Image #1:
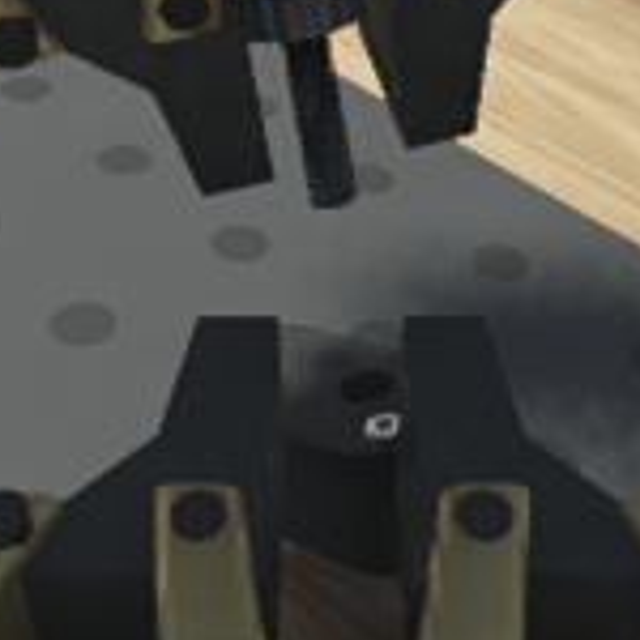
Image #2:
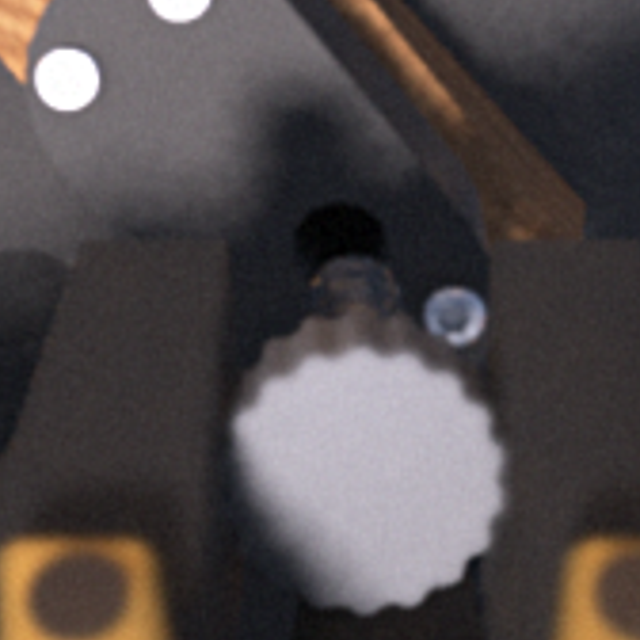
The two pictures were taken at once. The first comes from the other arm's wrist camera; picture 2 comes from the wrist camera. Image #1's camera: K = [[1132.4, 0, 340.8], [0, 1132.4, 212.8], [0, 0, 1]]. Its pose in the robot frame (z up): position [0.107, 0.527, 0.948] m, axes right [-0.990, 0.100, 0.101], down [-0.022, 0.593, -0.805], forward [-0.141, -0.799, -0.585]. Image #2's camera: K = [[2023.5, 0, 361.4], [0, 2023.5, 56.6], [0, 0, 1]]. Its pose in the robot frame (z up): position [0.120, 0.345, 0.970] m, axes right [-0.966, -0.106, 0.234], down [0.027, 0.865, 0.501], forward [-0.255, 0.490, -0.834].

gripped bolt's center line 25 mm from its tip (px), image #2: [362, 472]
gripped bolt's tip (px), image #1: [334, 200]
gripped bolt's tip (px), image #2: [354, 300]
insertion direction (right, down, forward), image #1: [0.19, 0.91, 0.36]

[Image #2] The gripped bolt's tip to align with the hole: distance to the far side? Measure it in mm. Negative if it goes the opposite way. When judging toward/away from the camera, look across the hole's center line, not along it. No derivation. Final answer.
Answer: 4.3

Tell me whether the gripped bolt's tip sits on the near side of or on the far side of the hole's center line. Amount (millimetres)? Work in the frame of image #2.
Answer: near side, 4.3 mm
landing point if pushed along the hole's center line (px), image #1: [368, 367]
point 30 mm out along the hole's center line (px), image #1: [317, 152]

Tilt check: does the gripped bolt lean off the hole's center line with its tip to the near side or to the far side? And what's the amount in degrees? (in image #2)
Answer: 0°
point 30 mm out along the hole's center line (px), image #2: [334, 412]

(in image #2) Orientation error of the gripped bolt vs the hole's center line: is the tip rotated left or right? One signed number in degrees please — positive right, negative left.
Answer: -1

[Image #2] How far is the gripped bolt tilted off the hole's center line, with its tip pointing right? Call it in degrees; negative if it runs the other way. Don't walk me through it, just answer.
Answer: -1
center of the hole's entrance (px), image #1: [365, 386]
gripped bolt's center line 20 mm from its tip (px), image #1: [304, 33]
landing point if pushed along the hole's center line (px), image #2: [355, 193]
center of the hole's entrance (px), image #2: [339, 249]

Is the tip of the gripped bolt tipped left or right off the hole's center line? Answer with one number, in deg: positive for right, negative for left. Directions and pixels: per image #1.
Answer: -1
